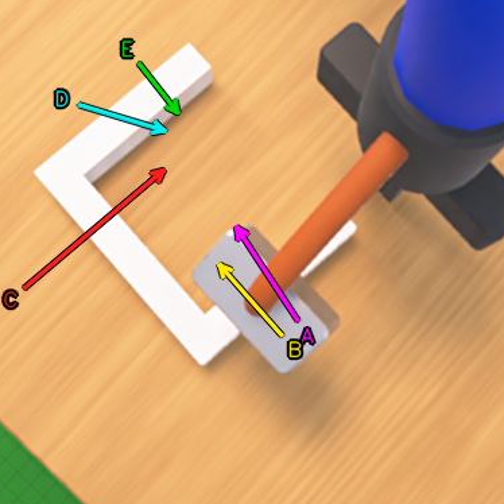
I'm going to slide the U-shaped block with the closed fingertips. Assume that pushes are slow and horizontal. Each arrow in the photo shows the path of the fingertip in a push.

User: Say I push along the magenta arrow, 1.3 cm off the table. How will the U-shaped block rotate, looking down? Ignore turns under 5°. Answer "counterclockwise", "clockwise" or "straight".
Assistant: counterclockwise
